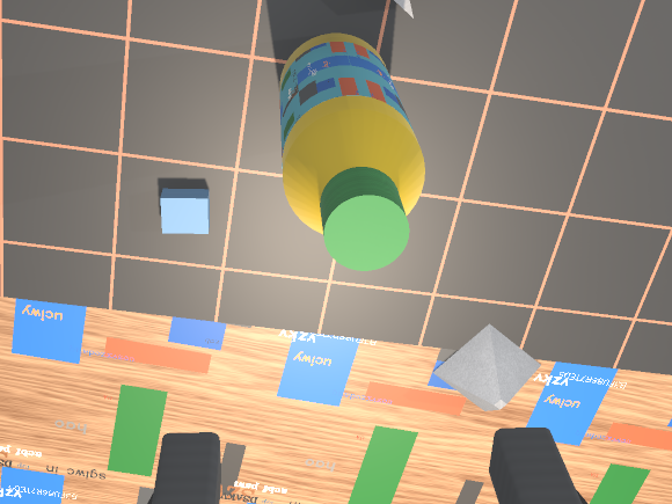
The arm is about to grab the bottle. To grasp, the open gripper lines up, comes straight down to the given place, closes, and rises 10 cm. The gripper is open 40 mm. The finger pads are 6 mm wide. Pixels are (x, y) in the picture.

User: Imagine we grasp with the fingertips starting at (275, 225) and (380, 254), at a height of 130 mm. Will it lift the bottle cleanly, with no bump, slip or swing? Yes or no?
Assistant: No
